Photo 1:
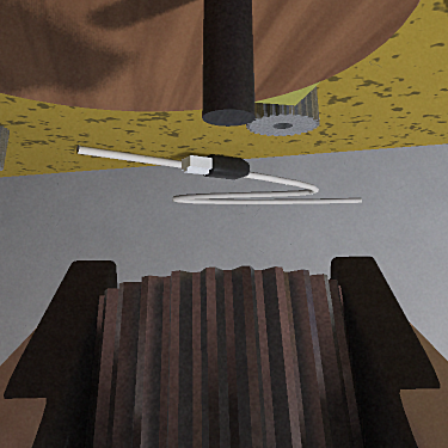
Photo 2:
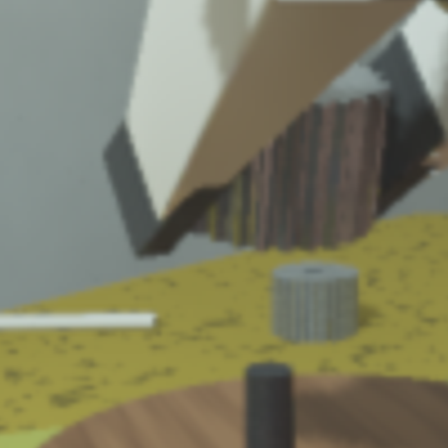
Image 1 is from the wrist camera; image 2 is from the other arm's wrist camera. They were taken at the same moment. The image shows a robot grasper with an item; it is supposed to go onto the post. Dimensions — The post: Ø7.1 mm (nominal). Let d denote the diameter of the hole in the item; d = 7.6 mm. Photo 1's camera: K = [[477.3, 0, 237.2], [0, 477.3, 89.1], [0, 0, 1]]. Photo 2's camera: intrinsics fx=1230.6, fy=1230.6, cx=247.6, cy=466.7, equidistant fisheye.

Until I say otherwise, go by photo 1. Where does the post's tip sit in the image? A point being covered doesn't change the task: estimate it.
(228, 118)
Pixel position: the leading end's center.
(221, 297)
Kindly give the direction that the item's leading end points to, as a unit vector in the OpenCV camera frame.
[-0.06, -0.82, 0.57]
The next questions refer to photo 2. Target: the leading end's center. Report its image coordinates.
(272, 212)
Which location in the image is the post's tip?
(268, 369)
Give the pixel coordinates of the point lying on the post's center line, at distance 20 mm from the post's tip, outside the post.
(266, 228)
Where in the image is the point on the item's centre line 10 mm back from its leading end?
(278, 143)
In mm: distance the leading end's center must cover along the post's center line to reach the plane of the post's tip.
22 mm
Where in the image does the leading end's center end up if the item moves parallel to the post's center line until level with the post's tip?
(275, 367)
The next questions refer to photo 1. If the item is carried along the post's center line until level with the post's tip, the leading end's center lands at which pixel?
(220, 118)
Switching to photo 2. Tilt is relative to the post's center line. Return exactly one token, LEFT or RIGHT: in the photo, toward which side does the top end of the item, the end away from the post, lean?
RIGHT
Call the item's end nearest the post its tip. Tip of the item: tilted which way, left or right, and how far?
5° to the left
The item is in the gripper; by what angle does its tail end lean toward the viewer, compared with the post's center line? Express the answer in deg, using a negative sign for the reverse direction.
12
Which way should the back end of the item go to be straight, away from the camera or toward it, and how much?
Away from the camera, 12 degrees.
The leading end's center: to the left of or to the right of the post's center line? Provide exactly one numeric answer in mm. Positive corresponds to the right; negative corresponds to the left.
1
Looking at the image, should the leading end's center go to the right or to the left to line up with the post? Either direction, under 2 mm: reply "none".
none
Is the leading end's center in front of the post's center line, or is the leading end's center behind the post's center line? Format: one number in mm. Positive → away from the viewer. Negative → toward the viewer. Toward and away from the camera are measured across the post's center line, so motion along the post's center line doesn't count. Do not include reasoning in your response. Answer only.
1
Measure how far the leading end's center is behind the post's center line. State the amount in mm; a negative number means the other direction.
1
